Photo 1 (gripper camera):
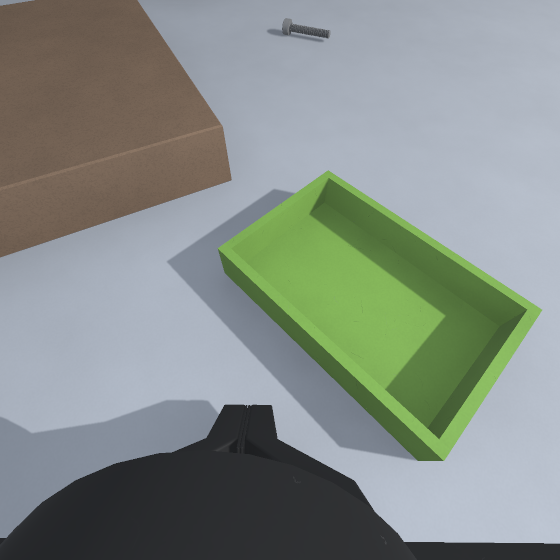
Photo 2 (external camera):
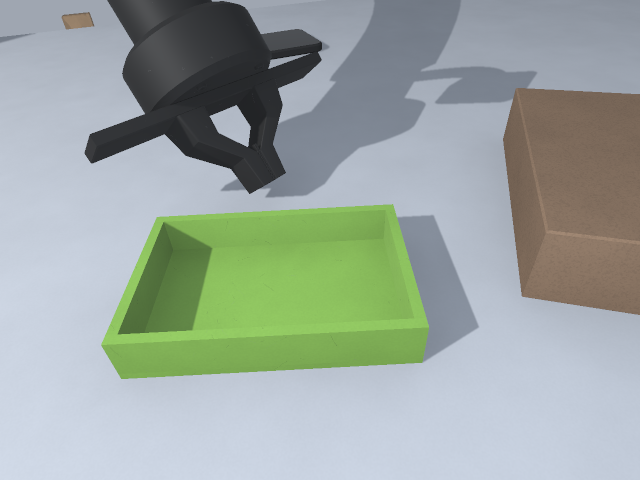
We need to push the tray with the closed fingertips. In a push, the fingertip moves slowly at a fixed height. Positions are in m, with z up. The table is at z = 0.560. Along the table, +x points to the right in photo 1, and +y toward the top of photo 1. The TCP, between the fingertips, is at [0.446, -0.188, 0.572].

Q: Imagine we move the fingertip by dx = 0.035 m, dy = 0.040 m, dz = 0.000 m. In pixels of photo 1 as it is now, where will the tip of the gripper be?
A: [342, 317]

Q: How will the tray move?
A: It slides along with almost no turn.

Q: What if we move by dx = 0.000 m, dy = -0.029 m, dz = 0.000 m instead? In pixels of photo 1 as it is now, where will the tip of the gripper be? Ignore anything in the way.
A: [242, 544]

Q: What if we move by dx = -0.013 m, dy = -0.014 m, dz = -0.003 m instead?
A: [206, 479]

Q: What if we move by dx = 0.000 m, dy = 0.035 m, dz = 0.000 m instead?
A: [252, 329]
